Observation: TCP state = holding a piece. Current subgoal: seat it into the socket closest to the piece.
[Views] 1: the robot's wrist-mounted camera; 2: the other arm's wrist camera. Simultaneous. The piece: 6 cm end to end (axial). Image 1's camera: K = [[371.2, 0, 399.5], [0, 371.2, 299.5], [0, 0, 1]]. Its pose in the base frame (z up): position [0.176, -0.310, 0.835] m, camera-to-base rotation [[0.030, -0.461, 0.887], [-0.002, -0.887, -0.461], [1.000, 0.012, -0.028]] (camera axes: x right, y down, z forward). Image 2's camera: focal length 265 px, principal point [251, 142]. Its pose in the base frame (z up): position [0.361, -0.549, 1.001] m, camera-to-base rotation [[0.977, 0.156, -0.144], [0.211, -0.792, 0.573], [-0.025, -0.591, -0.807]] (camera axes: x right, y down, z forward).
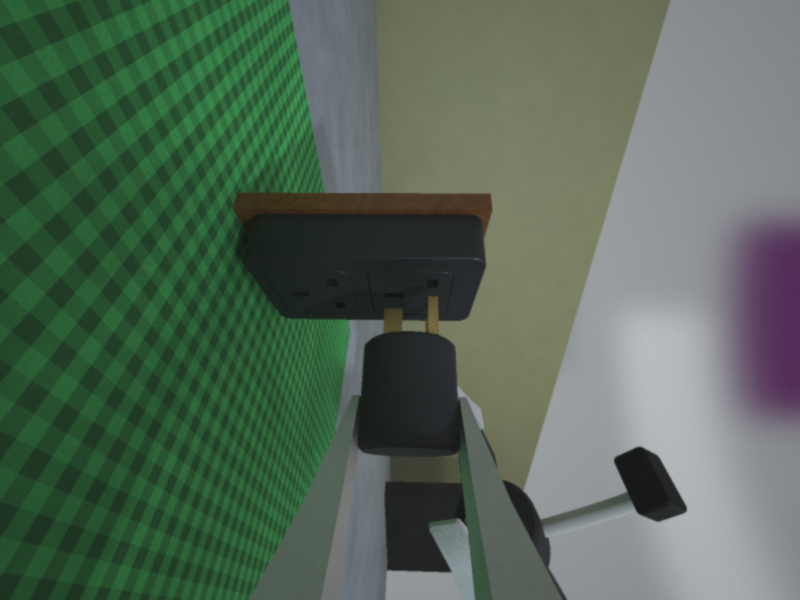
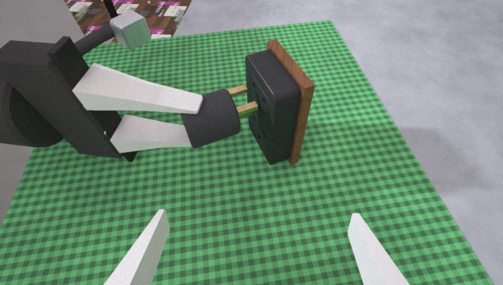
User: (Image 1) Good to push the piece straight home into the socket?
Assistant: Yes. It's lined up and straight, so push it straight in.
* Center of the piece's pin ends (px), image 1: [410, 309]
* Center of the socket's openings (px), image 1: [410, 295]
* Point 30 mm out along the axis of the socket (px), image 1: [409, 358]
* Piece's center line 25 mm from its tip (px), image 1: [409, 363]
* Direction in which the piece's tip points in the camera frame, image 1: [0.02, -0.89, 0.46]
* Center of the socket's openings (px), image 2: [259, 101]
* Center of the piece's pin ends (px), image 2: [252, 104]
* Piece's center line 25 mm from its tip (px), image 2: [224, 113]
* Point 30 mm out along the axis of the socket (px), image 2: [227, 112]
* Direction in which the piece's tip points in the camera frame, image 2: [0.92, -0.33, 0.21]
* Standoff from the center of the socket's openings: 7.1 mm
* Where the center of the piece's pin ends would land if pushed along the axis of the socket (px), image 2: [259, 102]
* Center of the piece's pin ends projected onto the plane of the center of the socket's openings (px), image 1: [410, 295]
